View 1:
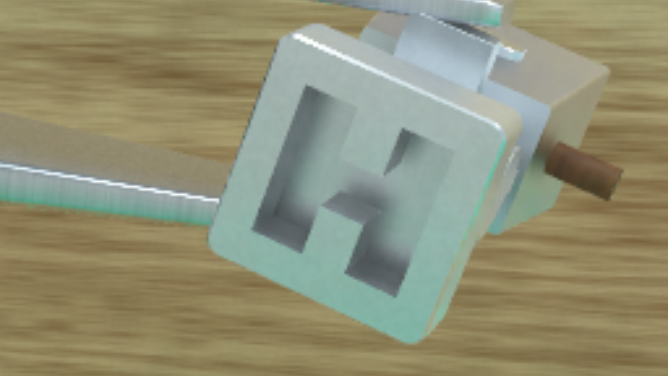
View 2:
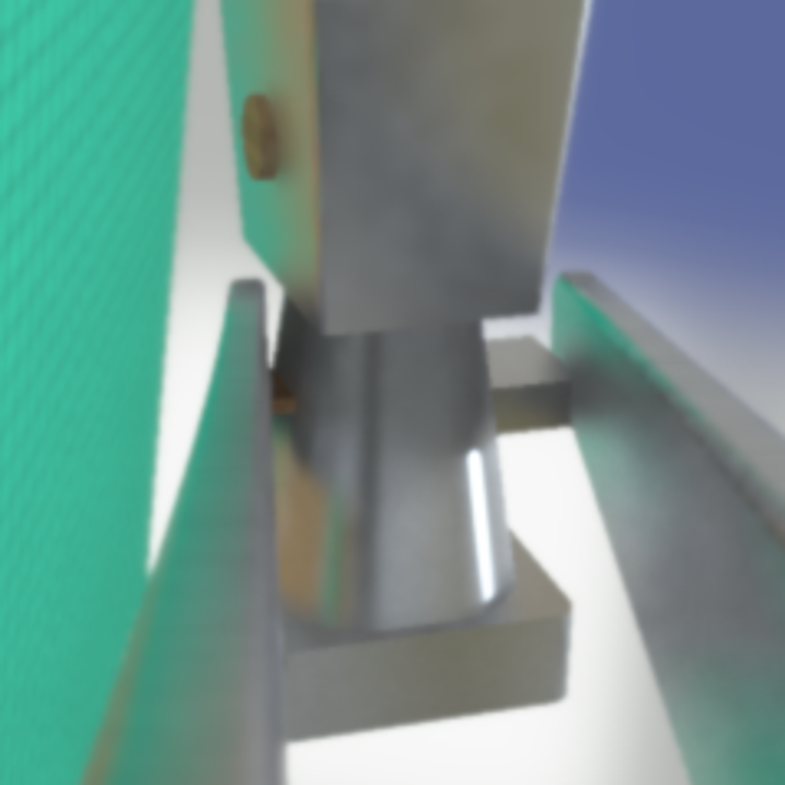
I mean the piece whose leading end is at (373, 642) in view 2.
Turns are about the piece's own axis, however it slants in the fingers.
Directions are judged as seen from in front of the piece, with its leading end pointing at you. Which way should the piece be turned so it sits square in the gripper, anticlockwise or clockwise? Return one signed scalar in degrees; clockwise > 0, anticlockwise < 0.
-14
